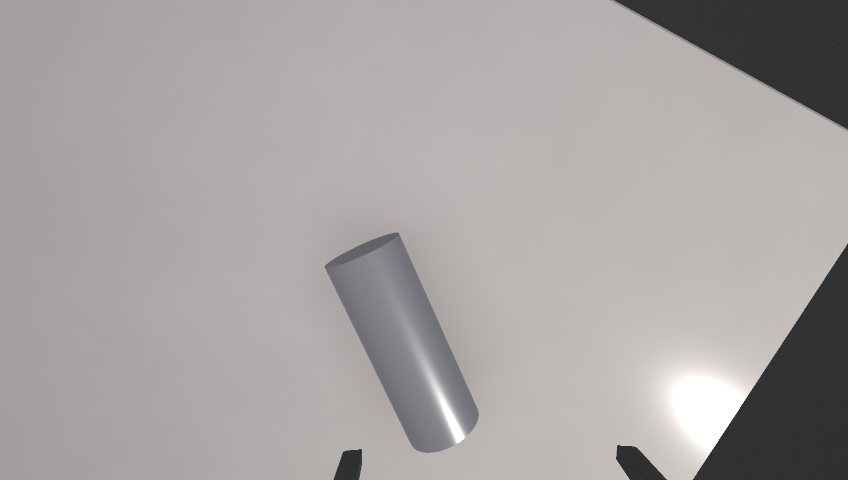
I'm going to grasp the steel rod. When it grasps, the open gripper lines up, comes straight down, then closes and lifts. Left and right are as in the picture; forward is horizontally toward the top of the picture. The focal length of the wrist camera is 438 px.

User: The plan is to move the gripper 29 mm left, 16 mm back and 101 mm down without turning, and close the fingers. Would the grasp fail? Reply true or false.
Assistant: true

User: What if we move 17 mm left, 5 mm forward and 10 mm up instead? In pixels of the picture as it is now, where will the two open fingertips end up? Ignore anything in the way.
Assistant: (287, 465) and (566, 461)

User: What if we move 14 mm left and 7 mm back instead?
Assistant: (311, 478) and (564, 474)
